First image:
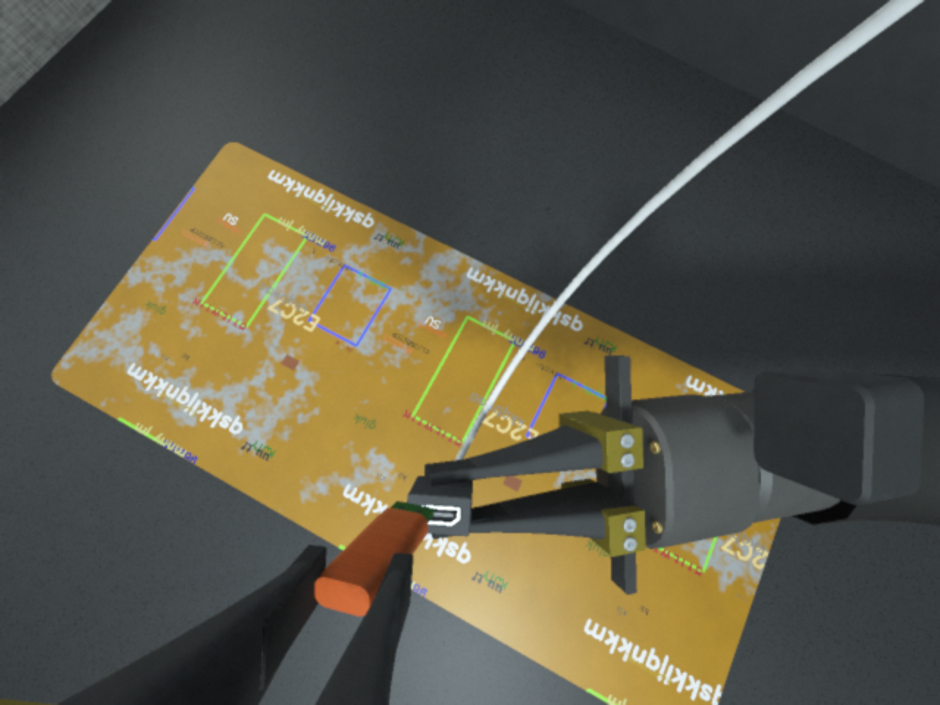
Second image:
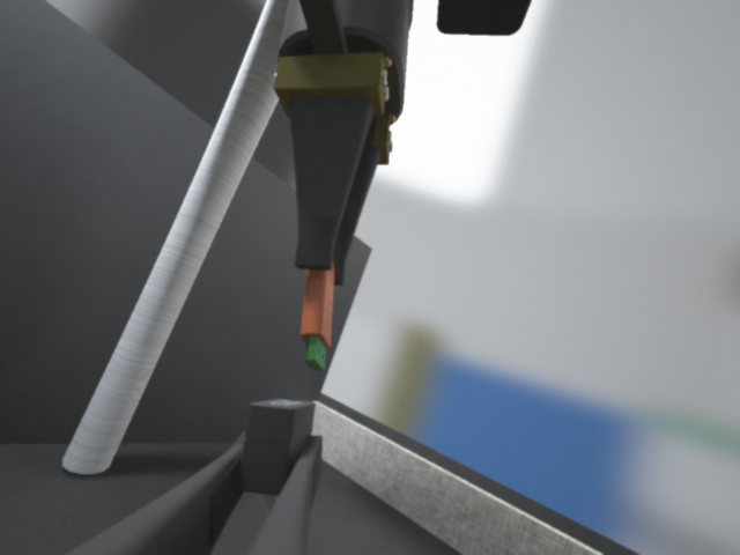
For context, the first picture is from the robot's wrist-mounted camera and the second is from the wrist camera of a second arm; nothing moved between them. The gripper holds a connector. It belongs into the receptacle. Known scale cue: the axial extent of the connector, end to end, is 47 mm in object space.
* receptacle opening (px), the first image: (438, 515)
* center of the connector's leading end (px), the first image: (415, 510)
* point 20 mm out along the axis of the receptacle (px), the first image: (431, 538)
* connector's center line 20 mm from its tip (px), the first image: (390, 539)
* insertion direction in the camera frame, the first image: [0.04, -0.02, 1.00]
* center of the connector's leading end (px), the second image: (314, 366)
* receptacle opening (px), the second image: (285, 402)
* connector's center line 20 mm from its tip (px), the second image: (317, 315)
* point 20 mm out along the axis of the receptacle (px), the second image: (294, 342)
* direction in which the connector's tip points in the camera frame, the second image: [0.00, 0.87, -0.50]
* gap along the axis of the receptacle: 13 mm
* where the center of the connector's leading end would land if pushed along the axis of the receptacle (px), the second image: (309, 403)
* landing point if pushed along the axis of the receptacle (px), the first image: (420, 497)
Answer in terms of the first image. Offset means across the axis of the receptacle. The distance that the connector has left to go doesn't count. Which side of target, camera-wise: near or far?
Near.
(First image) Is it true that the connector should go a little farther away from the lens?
Yes
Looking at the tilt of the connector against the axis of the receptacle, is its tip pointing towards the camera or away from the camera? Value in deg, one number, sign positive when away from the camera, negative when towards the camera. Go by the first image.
-10
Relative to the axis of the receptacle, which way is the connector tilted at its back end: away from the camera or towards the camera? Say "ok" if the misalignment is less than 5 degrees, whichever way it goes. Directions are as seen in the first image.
away
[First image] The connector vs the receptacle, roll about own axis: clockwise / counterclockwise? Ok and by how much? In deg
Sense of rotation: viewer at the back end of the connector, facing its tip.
1 degree clockwise
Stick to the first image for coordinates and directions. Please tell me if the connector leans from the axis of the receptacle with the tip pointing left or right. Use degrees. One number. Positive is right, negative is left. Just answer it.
+11
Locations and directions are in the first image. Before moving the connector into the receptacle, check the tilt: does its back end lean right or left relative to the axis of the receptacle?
left
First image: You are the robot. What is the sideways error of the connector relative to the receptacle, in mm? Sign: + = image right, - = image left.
-8 mm
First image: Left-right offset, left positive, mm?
8 mm
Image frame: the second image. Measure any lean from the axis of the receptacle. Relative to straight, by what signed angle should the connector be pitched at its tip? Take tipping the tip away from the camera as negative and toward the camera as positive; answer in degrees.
-15°
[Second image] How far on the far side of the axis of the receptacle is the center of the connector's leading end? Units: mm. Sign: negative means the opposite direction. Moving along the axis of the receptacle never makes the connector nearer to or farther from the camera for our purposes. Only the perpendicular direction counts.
+5
